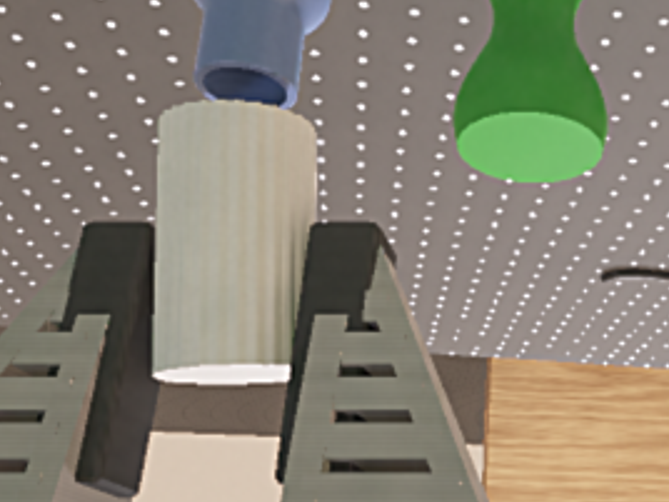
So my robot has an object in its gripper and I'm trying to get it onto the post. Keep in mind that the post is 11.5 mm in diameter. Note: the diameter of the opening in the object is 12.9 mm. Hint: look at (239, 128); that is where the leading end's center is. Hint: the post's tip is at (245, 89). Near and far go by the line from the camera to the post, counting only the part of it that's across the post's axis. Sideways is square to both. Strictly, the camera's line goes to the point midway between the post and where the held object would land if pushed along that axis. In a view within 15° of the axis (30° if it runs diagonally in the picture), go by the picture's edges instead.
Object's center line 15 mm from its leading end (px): (238, 252)
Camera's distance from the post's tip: 12.5 cm
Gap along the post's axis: 5.1 mm
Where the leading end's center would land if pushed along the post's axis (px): (244, 90)
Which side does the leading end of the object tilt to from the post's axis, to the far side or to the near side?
Near side
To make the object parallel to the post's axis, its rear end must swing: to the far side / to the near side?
Near side
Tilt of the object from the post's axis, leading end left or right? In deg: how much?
6.8 degrees left
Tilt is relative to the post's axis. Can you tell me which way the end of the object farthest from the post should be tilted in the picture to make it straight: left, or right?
Left
